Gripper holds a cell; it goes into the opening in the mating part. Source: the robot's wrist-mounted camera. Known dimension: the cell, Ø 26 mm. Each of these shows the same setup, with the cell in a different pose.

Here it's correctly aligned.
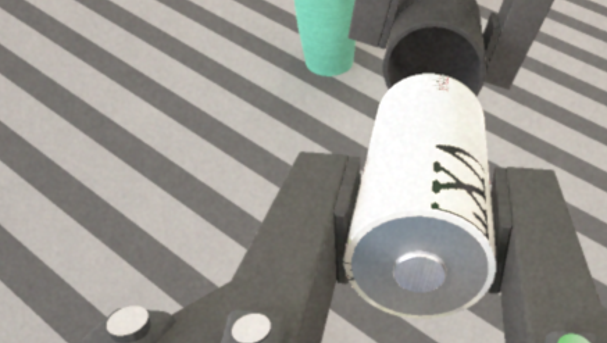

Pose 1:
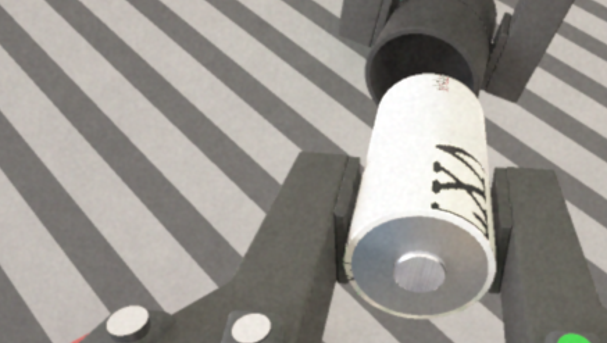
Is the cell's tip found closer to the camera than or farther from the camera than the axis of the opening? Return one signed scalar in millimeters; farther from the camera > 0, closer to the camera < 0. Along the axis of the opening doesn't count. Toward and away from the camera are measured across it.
4
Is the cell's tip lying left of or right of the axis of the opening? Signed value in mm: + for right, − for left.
6
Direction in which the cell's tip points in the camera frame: [0.02, -0.57, 0.82]

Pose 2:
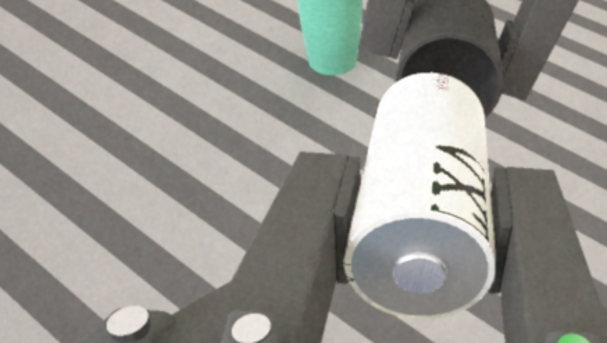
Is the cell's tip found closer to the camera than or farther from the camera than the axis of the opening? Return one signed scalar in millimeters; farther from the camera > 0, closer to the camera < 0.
0
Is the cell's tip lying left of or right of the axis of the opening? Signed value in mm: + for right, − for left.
-4
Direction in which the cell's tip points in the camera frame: [0.02, -0.58, 0.82]

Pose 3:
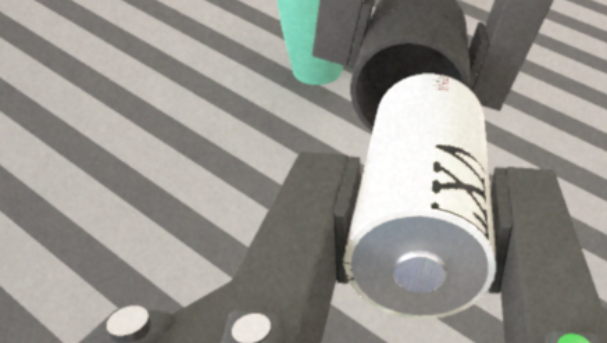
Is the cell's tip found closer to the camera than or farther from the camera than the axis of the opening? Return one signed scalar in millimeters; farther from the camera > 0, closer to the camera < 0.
5
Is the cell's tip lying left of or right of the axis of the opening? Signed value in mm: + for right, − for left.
5
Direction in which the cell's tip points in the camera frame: [0.02, -0.57, 0.82]

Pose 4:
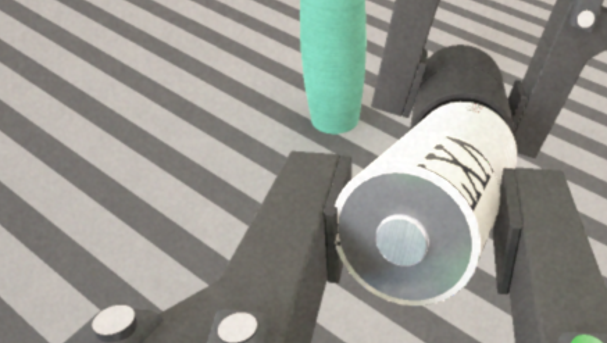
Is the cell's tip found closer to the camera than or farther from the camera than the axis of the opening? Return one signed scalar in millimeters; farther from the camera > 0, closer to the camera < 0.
-5
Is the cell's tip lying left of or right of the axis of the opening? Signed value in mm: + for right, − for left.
1
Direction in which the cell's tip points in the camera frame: [0.24, -0.31, 0.92]

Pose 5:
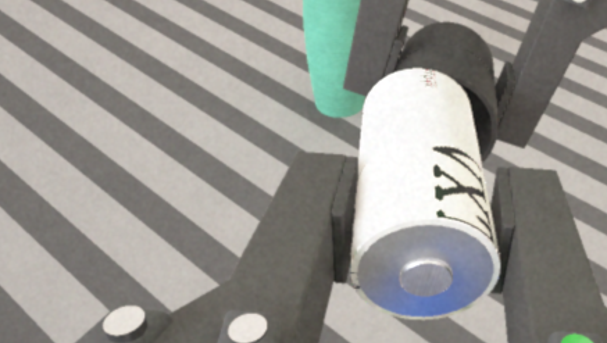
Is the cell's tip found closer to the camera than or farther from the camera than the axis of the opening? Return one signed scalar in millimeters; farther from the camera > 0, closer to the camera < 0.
-4
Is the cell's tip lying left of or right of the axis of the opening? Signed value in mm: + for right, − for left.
-6
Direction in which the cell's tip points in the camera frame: [-0.07, -0.61, 0.79]

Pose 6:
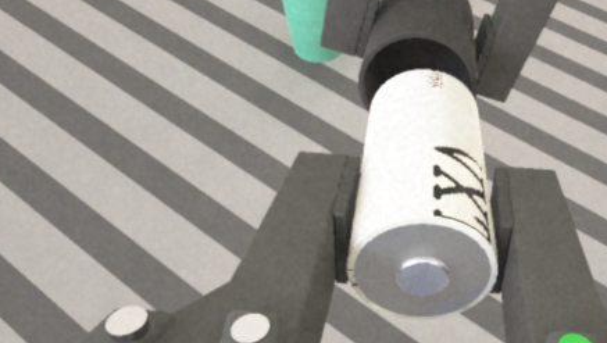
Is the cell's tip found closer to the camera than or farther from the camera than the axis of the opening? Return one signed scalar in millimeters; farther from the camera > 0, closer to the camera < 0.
4
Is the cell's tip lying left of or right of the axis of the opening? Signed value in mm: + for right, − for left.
2
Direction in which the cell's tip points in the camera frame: [-0.02, -0.61, 0.79]

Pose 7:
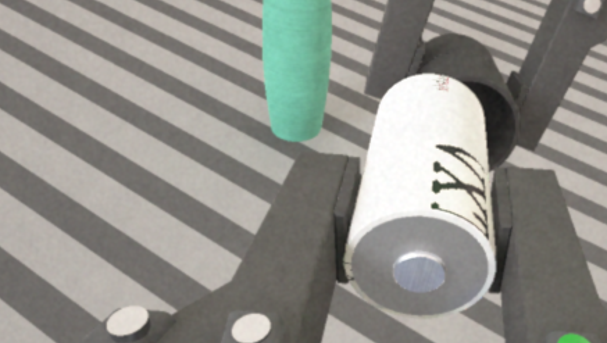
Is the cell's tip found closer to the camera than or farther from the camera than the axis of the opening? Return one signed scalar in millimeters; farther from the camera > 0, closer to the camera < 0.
-7
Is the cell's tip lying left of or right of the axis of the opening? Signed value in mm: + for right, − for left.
-8
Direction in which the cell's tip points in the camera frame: [0.02, -0.57, 0.82]
